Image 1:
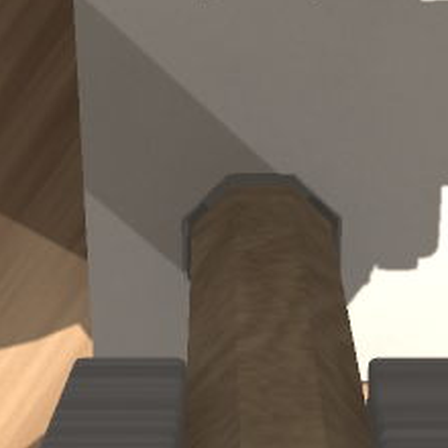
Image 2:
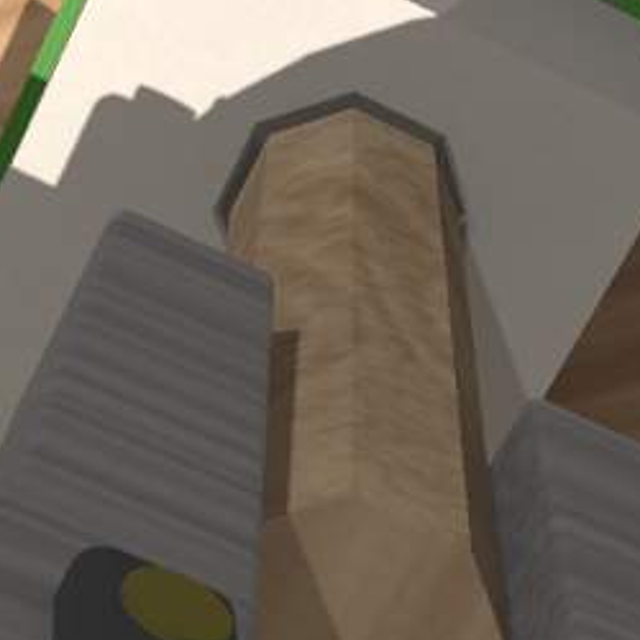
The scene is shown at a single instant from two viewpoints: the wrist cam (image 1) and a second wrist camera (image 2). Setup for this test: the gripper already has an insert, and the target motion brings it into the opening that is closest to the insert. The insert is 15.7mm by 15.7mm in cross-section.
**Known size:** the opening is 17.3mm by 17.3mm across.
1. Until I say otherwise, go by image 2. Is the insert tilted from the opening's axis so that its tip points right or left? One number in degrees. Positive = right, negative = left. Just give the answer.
0
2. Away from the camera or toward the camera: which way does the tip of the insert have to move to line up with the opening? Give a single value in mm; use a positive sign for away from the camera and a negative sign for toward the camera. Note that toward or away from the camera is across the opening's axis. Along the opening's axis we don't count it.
0.1
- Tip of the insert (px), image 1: (261, 251)
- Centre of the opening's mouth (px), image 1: (261, 249)
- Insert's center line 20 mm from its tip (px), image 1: (266, 321)
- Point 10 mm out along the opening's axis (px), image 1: (264, 282)
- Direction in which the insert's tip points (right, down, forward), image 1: [-0.01, -0.46, 0.89]
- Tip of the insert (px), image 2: (345, 219)
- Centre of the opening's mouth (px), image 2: (344, 219)
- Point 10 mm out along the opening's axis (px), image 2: (343, 266)
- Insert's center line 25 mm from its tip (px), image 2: (343, 346)
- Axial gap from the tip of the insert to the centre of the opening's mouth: 0.2 mm
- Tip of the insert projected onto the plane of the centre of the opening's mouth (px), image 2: (345, 218)
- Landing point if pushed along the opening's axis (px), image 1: (261, 251)
